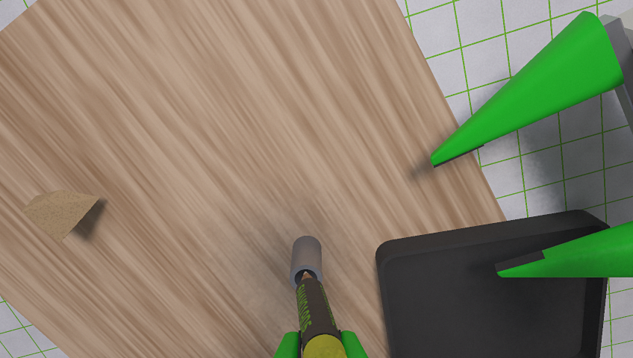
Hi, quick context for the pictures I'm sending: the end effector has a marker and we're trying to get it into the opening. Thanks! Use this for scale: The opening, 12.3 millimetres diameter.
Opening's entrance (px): [305, 279]
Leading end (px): [305, 272]
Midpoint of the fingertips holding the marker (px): [319, 335]
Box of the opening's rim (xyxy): [294, 269, 317, 288]
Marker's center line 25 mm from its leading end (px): [309, 289]
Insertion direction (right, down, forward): [0.00, -0.35, 0.94]
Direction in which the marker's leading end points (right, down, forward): [-0.08, -0.05, 0.99]
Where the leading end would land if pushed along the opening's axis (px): [306, 257]
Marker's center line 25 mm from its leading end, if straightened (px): [304, 306]
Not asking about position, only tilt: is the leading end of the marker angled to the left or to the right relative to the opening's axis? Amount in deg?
Left, 4°
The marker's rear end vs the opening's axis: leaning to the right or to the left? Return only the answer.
Right
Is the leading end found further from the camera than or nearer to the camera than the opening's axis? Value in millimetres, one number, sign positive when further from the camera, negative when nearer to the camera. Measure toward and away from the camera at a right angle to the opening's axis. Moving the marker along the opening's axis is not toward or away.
-13.1
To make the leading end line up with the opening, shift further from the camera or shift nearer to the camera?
Further
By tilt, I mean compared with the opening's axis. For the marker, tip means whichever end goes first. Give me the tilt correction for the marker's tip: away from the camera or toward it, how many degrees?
Toward the camera, 18°
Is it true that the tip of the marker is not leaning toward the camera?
Yes
